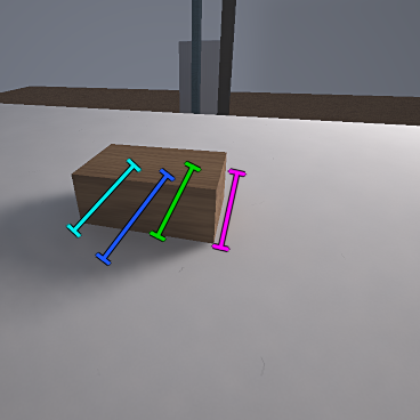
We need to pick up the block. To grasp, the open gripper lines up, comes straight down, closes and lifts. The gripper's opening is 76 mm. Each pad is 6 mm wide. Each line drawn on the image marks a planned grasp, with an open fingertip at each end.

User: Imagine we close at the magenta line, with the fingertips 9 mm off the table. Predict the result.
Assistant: It slips out as the fingers close.
